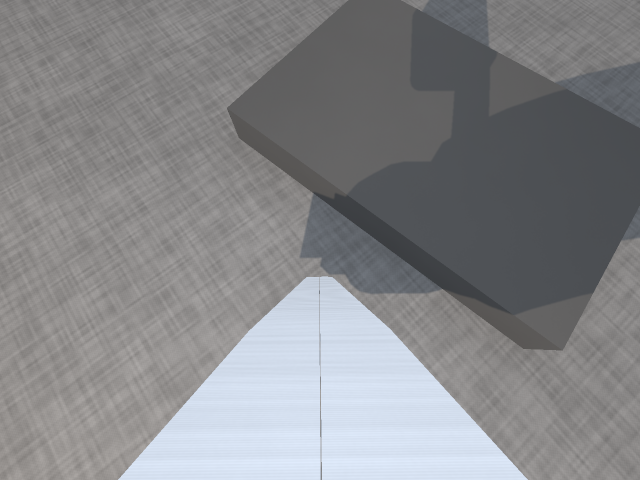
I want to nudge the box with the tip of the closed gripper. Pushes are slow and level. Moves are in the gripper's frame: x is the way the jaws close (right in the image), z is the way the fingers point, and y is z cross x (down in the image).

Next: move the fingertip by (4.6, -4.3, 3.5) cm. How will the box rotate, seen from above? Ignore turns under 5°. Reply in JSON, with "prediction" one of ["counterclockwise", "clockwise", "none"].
{"prediction": "none"}
